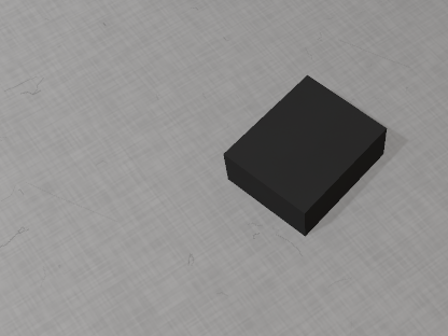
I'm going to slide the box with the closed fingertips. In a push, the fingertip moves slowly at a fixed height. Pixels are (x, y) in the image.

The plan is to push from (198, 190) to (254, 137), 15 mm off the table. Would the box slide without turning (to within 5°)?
No
